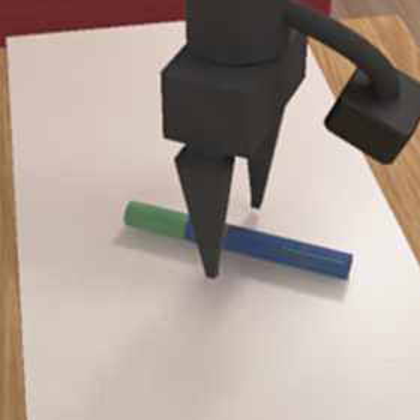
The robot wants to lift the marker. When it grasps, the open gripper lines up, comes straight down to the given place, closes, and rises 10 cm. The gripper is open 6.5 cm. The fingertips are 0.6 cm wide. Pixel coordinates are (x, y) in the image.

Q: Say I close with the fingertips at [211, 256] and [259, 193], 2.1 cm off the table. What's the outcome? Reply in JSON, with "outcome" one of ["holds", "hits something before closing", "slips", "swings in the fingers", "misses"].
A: {"outcome": "misses"}
